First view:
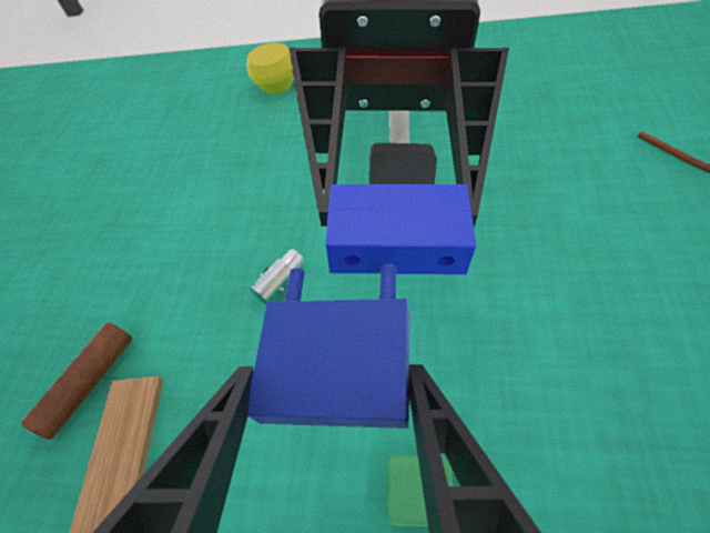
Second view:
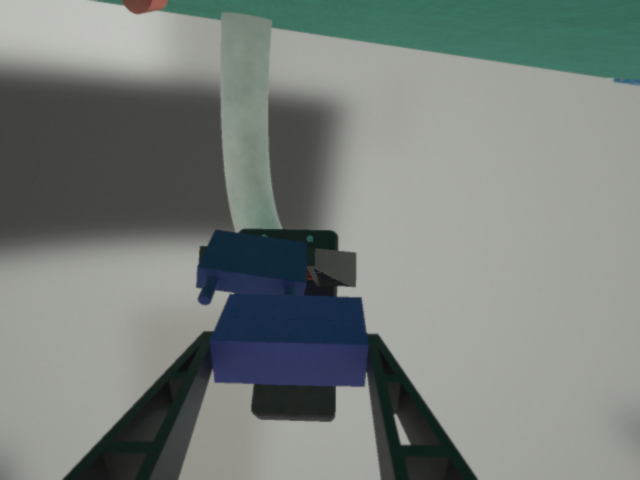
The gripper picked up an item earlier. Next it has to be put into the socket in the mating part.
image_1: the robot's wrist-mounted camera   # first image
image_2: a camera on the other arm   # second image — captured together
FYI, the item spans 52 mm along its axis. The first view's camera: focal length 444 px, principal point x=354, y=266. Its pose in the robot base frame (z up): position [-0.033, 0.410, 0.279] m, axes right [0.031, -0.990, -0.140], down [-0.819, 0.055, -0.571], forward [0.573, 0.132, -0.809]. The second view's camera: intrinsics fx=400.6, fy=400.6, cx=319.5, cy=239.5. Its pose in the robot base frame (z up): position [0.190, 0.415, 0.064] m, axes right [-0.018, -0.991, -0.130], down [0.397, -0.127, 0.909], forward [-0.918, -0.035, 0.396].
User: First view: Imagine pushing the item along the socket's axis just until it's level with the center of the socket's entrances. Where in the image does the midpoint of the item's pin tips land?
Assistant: x=342, y=262
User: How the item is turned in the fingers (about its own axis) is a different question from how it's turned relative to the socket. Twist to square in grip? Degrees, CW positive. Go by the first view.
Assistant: +10.3°
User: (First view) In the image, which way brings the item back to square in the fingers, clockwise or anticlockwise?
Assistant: clockwise
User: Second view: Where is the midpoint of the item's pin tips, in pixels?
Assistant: x=246, y=306
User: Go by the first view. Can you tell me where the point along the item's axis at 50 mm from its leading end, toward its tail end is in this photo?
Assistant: x=327, y=415
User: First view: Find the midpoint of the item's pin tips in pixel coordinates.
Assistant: x=342, y=268
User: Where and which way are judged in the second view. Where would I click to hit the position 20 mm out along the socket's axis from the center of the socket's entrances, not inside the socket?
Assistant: x=299, y=287
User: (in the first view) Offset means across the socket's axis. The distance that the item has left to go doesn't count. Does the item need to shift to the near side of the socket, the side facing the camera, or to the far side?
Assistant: near
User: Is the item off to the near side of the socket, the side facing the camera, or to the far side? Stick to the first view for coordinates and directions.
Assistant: far
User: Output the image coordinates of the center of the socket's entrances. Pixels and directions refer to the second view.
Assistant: x=295, y=314
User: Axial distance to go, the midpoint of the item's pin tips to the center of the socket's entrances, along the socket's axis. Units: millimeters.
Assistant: 2.7 mm
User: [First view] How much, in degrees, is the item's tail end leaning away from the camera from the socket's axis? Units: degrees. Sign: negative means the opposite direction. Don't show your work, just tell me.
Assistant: +3.2
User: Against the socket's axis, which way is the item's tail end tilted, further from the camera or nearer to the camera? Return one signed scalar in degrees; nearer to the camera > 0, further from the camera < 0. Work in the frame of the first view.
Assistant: -3.2
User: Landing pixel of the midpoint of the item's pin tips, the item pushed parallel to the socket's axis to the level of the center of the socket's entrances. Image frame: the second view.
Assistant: x=244, y=310
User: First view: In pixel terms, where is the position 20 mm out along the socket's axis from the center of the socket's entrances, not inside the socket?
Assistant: x=400, y=311
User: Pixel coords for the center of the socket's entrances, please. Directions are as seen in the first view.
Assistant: x=399, y=260
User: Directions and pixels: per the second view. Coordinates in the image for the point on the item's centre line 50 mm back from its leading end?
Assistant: x=260, y=246
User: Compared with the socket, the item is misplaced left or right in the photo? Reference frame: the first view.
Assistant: Left
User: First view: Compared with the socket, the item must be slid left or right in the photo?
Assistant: Right
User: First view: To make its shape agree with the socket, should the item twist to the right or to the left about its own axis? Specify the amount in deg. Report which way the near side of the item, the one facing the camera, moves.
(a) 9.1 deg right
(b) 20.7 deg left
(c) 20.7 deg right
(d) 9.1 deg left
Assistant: a
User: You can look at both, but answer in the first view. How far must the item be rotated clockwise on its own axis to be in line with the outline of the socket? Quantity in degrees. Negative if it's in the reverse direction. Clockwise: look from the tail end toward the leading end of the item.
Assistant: +9.1
